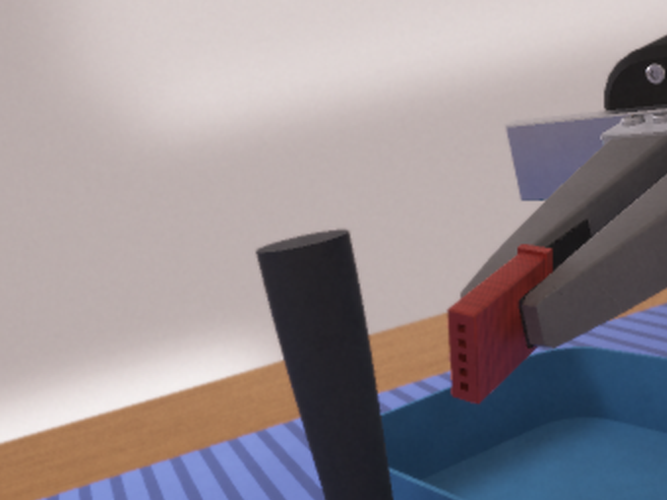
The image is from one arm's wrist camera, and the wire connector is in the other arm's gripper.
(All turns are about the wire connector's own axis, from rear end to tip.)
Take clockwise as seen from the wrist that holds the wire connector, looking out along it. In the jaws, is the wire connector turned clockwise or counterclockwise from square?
counterclockwise

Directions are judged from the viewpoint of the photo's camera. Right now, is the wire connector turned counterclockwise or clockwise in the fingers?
clockwise

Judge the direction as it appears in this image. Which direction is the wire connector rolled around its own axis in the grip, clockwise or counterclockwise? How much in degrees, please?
clockwise, 11°
